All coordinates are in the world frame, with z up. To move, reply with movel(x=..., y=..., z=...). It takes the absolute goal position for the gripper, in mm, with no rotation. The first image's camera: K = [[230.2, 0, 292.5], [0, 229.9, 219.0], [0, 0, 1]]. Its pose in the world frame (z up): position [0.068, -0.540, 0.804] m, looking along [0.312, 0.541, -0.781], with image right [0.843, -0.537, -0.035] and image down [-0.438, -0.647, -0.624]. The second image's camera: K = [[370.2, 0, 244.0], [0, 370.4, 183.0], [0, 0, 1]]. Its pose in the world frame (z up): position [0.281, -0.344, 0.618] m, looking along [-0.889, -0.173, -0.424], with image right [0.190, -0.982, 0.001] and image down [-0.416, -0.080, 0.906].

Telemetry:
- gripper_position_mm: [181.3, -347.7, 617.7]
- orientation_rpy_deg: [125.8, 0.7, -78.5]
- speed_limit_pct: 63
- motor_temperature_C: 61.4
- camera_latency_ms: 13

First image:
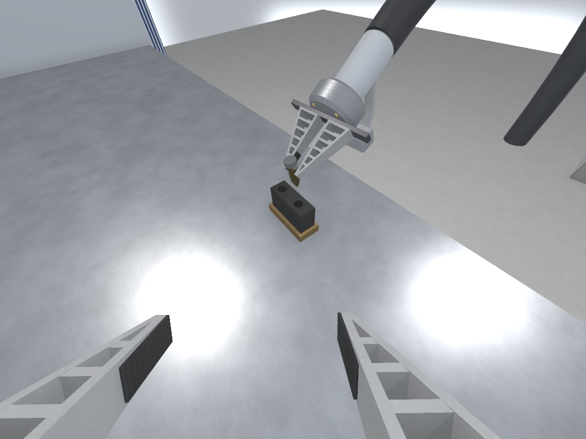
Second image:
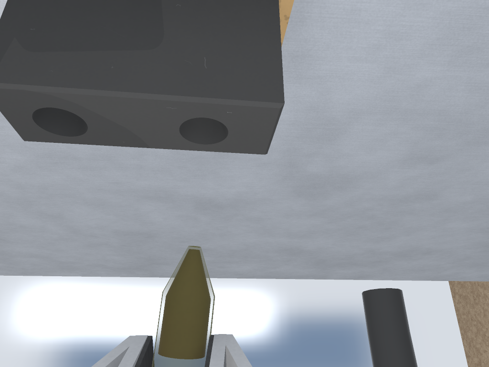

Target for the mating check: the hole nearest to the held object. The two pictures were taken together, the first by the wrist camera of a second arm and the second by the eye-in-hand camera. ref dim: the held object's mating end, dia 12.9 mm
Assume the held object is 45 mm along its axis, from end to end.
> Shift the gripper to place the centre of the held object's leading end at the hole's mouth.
movel(x=181.7, y=-348.4, z=583.5)
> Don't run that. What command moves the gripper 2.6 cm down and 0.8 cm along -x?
movel(x=173.3, y=-347.7, z=591.7)
